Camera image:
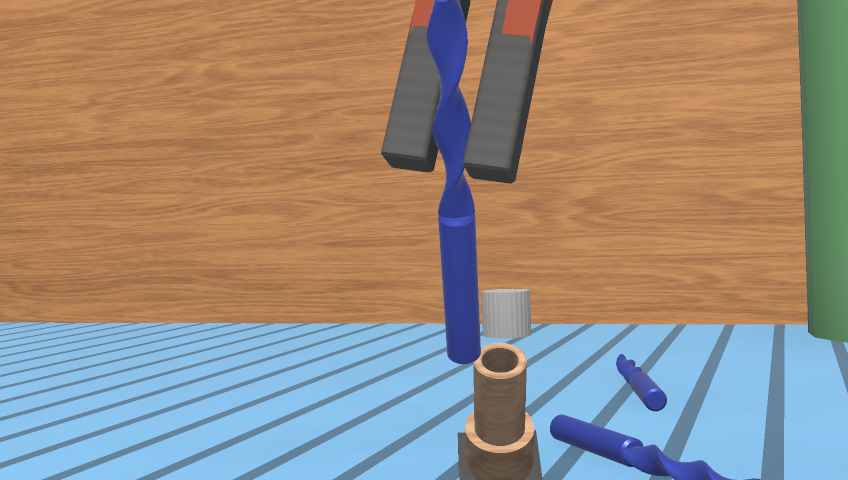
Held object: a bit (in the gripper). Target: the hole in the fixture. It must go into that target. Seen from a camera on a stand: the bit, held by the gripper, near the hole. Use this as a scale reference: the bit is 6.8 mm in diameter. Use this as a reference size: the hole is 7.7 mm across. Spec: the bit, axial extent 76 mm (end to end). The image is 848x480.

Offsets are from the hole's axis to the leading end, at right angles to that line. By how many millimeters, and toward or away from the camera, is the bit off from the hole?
4 mm toward the camera.
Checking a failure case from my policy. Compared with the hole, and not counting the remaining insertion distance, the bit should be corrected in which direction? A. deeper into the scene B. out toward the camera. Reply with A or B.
A
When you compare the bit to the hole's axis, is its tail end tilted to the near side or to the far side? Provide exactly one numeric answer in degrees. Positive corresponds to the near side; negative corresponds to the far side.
-1
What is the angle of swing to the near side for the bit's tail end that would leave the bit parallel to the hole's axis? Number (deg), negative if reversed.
1
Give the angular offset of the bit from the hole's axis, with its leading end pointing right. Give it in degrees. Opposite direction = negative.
1
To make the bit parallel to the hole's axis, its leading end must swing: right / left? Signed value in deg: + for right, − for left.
-1
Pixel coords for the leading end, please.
(464, 355)
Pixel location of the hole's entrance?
(500, 359)
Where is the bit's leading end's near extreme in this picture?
(464, 364)
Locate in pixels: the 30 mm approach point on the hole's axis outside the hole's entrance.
(500, 241)
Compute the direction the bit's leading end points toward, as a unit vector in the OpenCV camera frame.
[0.06, 0.83, 0.56]
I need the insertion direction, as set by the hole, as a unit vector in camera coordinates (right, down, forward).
[0.04, 0.82, 0.58]
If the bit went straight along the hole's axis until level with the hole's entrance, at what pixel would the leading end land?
(464, 371)
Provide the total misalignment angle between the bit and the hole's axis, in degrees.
2°
